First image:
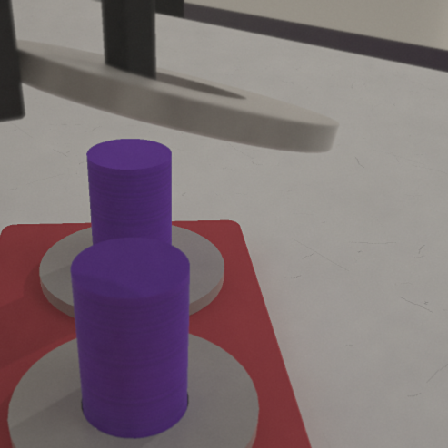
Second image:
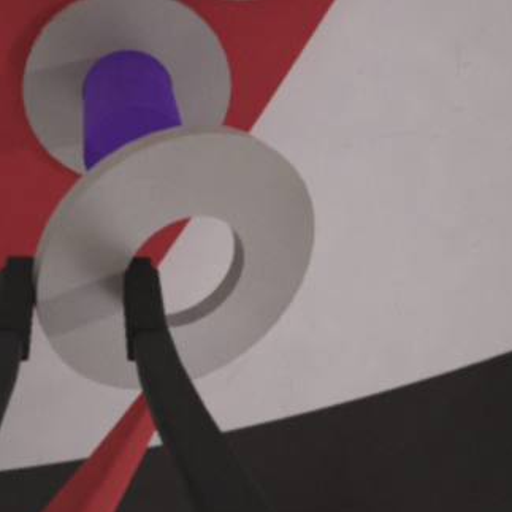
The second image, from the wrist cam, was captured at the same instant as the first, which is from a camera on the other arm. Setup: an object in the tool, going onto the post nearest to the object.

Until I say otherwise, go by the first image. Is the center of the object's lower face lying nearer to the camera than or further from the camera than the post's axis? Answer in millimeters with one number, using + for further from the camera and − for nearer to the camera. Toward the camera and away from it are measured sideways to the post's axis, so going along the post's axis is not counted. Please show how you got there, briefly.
The first image: leading end at [171, 106], post at [130, 265]
The second image: leading end at [176, 262], post at [136, 154]
Let g be the gap along the axis, d the offset away from the first image's camera, and s the offset to the right in the first image
s ≈ 8.5 mm
In the first image it looks 29.3 mm out along the axis: 0.86 g + 0.51 d - 0.02 s = 29.3
In the second image it looks 23.0 mm out along the axis: 0.47 g - 0.7 d + 0.53 s = 23.0
Solving: g = 35.7 mm, d = -2.4 mm
Answer: -2.4
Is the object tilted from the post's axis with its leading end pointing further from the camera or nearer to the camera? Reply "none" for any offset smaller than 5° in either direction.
nearer
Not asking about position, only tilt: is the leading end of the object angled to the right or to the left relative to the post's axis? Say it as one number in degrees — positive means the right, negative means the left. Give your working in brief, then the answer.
Leading end at [171, 106]
10 mm back along its center line: [183, 51]
If it were straight, that would be at [171, 50]
The difference has a component of 12.6 px to the right
At about 5.6 px/mm, that's 12.6 / 5.6 = 2.2 mm
Its tail end leans asin(2.2 / 10) = 13° that way, so its leading end points to the left
Answer: -13
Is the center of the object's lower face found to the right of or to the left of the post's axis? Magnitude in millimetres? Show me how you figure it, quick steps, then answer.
Leading end at [171, 106], post at [130, 265]
Gap along the axis ≈ 35.7 mm
Pushed straight on, it lands at [170, 270]
Its miss has a component of 39.8 px to the right
Scale that way ≈ 4.67 px/mm
Offset = 39.8 / 4.67 = 8.5 mm
Answer: right, 8.5 mm
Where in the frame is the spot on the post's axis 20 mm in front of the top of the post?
[127, 179]
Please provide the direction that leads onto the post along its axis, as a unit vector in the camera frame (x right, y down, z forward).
[-0.02, 0.85, 0.52]
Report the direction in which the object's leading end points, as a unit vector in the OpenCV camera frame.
[-0.24, 0.91, 0.33]
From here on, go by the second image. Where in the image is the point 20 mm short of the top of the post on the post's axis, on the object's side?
[141, 197]
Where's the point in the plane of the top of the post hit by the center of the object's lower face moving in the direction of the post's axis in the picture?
[160, 176]
